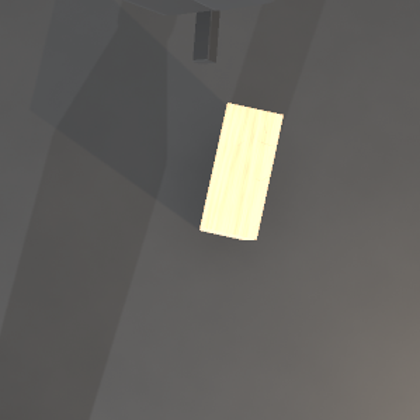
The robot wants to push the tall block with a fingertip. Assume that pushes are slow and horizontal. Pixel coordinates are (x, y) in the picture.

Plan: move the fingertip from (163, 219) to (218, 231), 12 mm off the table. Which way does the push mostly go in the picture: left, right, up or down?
right

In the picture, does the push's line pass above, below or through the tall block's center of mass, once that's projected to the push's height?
Below it

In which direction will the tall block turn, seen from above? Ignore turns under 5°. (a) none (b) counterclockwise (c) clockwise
b
